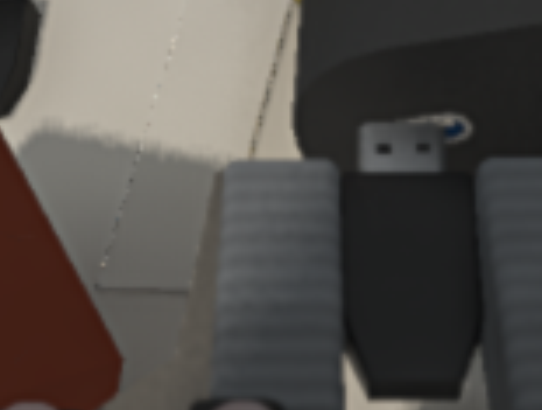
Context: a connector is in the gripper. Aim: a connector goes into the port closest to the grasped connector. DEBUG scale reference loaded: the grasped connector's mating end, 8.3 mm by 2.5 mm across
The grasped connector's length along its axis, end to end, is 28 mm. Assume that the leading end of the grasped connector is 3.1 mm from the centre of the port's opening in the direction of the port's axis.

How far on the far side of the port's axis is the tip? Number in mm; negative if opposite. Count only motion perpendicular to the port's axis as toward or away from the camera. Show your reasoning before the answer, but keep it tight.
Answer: Tip at (401, 129), port at (419, 132)
Gap along the axis ≈ 3.1 mm
Pushed straight in, it lands at (401, 103)
Its miss has a component of 28.6 px nearer to the camera
Scale that way ≈ 6.5 px/mm
Offset = 28.6 / 6.5 = 4.4 mm
Final answer: -4.4
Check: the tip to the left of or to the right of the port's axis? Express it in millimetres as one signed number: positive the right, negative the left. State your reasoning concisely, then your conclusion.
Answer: Tip at (401, 129), port at (419, 132)
Gap along the axis ≈ 3.1 mm
Pushed straight in, it lands at (401, 103)
Its miss has a component of 18.3 px to the left
Scale that way ≈ 10.35 px/mm
Offset = 18.3 / 10.35 = 1.8 mm
Final answer: -1.8
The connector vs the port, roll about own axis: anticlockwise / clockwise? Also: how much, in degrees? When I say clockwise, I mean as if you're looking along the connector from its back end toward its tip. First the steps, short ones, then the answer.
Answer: Across its tip, its midline runs from (358, 129) to (444, 129)
Matched to the port, that would run from (359, 137) to (443, 121)
So it's rolled about 16° clockwise
Final answer: clockwise, 16°
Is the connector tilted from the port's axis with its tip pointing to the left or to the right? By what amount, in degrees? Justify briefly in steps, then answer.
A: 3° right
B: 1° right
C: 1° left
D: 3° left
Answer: Tip at (401, 129)
20 mm back along its center line: (410, 307)
If it were straight, that would be at (397, 310)
The difference has a component of 12.7 px to the right
At about 11.46 px/mm, that's 12.7 / 11.46 = 1.1 mm
Its back end leans asin(1.1 / 20) = 3° that way, so its tip points to the left
Final answer: D
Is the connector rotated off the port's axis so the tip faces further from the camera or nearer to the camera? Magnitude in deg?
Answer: further, 2°
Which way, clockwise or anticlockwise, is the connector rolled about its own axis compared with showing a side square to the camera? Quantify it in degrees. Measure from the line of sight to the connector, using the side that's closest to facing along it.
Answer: clockwise, 5°
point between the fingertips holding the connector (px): (405, 215)
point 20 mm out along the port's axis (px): (417, 306)
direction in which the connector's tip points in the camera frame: [0.00, -0.84, 0.54]
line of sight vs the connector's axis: 50°
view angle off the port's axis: 52°
